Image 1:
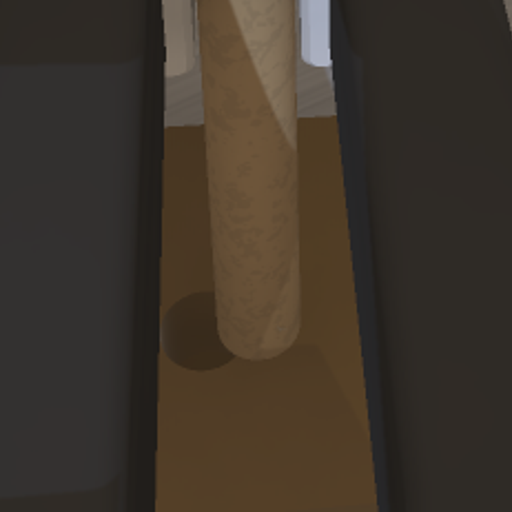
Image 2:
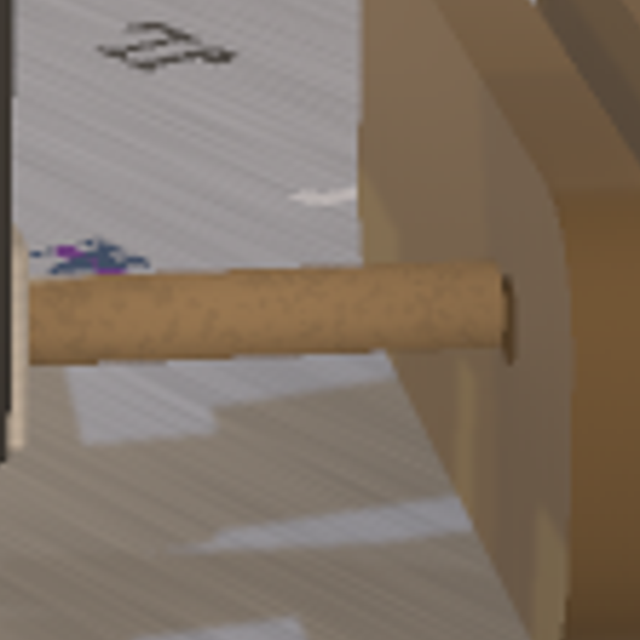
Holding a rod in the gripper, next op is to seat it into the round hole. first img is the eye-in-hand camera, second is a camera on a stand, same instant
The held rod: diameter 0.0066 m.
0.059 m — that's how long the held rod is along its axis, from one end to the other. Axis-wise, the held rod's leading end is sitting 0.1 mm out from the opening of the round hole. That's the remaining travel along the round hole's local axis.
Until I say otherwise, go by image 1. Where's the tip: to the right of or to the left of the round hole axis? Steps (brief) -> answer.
Tip at (259, 322), round hole at (204, 330)
Gap along the axis ≈ 0.1 mm
Pushed straight in, it lands at (259, 323)
Its miss has a component of 55.0 px to the right
Scale that way ≈ 12.8 px/mm
Offset = 55.0 / 12.8 = 4.3 mm
Answer: right
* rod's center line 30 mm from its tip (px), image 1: (247, 45)
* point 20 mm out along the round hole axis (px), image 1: (192, 154)
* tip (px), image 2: (495, 303)
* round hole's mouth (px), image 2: (508, 320)
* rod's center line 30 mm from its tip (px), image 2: (100, 319)
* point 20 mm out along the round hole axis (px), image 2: (243, 330)
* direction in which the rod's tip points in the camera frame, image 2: [0.98, -0.01, 0.17]
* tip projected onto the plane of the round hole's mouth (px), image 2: (497, 303)
